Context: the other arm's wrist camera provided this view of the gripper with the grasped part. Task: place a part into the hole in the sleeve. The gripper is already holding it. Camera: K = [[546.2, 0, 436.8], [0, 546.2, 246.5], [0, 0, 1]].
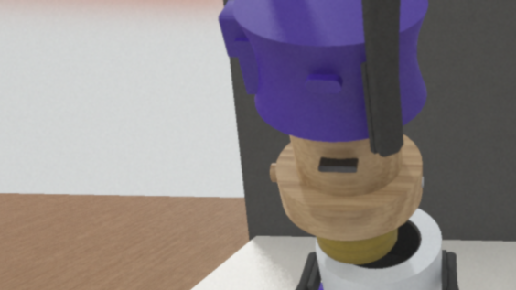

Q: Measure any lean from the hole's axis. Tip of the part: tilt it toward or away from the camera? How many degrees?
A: Toward, 4°
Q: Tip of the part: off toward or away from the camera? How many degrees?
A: Away, 4°
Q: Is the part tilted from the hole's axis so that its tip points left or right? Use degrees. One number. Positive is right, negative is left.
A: -1
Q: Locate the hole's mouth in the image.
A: (379, 239)
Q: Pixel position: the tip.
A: (357, 236)
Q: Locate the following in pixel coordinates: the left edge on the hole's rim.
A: (338, 243)
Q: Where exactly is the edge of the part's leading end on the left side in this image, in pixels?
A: (319, 239)
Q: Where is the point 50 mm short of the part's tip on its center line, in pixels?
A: (342, 99)
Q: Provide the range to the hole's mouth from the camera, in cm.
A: 18.1 cm
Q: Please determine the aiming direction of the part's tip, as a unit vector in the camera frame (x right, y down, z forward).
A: [-0.03, 0.69, 0.72]
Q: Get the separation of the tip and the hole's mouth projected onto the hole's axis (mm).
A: 2 mm
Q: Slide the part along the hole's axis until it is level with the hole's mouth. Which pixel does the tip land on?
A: (358, 241)
